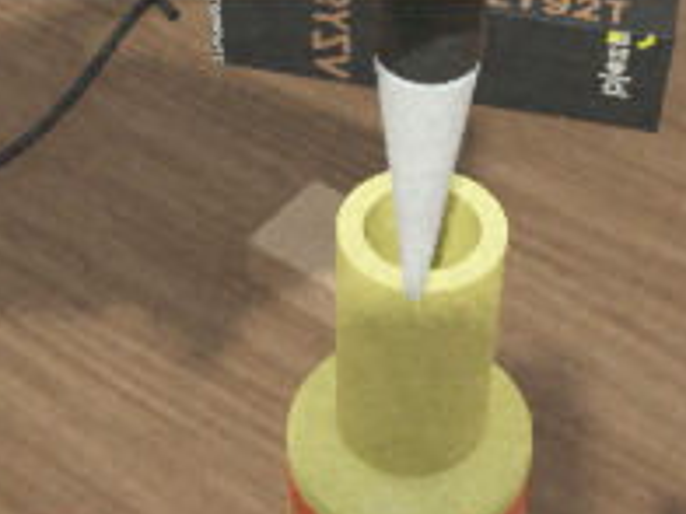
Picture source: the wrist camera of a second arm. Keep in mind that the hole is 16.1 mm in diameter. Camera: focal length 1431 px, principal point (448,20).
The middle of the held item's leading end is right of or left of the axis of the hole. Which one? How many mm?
left, 0.6 mm
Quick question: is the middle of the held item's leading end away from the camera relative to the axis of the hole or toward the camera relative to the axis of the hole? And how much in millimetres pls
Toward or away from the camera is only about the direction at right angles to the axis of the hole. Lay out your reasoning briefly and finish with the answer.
Tip at (414,292), hole at (422,227)
Gap along the axis ≈ 0.6 mm
Pushed straight in, it lands at (413,295)
Its miss has a component of 68.8 px toward the camera
Scale that way ≈ 5.67 px/mm
Offset = 68.8 / 5.67 = 12.1 mm
So: toward, 12.1 mm
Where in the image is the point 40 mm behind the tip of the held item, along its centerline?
(428,46)
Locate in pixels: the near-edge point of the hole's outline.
(419,271)
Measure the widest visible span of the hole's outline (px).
120 px
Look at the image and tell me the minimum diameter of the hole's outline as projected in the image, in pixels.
86 px
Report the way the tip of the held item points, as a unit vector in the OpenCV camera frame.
[-0.05, 0.79, 0.61]
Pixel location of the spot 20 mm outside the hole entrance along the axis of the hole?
(429,114)
